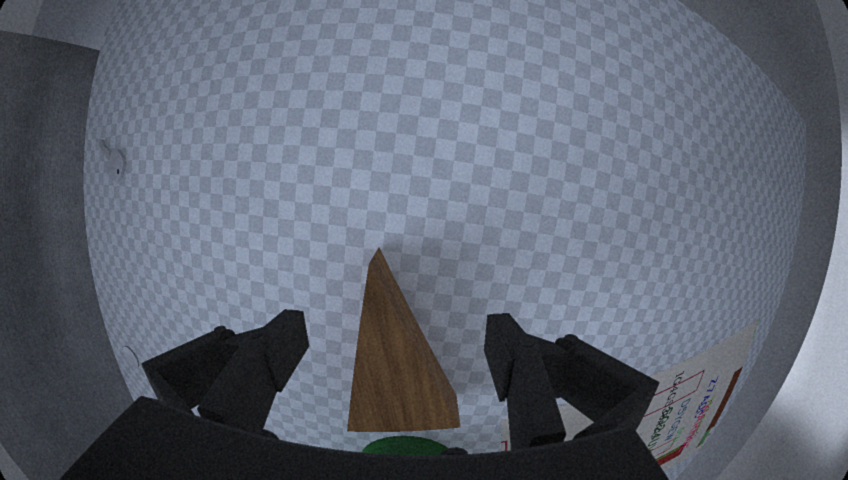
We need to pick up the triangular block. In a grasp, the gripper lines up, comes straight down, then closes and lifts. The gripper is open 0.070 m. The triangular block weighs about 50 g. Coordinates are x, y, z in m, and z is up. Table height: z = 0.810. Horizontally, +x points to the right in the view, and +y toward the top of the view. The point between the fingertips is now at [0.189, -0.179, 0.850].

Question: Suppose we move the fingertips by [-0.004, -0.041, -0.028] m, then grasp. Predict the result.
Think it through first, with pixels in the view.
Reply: Open fingertips: [330, 367] and [461, 371]
Their height above the table: 0.012 m
Way in: clear.
The fingers overlap it by 0.015 m from their tips.
Width at the pads: 0.046 m
Once gripped, the pads press on it about 20° from head-on.
Weight: about 50 g
Center of mass: [395, 372], 0.001 m horizontally from the middle of where it's gripped
The pads can hold that.
Answer: It's held firmly, and lifts cleanly.
